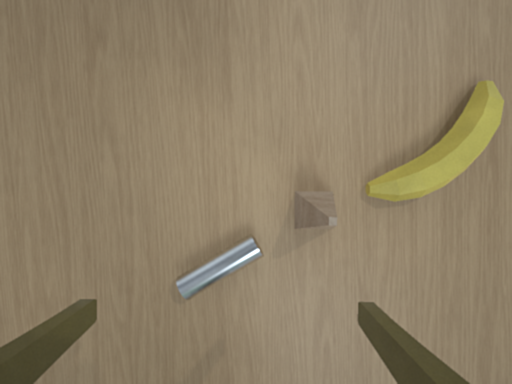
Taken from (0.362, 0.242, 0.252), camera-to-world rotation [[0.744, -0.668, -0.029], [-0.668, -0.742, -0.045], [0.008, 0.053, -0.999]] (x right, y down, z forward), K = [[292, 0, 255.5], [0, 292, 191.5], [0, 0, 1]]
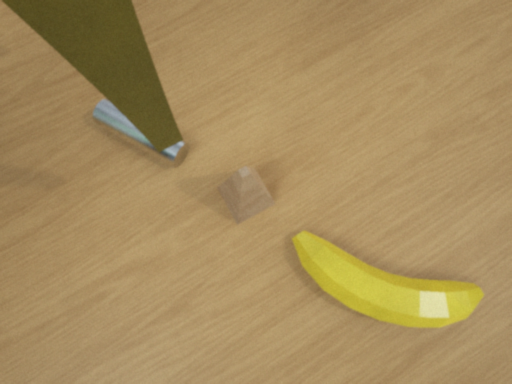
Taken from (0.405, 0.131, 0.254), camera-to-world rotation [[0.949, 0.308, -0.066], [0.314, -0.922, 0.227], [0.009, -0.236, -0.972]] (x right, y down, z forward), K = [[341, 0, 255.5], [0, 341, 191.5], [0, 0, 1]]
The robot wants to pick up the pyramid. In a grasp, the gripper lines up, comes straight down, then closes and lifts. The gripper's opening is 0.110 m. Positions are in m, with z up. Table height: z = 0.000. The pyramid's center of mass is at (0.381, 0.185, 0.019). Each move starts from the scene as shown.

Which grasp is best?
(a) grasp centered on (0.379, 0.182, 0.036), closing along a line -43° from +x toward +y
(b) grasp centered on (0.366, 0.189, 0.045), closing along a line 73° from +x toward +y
(a)

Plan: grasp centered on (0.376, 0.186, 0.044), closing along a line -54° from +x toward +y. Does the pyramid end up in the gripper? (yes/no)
yes

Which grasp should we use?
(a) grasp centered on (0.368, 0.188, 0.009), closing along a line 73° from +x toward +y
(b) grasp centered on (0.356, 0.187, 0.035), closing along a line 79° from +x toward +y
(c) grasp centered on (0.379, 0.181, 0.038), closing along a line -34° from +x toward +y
(c)

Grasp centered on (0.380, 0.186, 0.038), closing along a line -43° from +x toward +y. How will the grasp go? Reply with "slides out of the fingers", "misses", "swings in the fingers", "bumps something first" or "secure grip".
secure grip

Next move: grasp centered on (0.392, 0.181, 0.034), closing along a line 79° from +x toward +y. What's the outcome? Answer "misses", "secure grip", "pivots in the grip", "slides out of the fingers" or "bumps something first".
slides out of the fingers

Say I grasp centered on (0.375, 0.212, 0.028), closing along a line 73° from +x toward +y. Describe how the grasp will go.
A finger catches its edge, and pushes it aside.

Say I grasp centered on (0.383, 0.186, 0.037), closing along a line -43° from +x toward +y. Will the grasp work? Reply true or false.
true

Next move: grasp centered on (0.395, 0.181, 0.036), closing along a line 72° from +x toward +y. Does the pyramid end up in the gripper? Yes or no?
No

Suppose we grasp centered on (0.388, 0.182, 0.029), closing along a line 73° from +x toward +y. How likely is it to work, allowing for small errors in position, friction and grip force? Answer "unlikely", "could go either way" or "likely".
could go either way
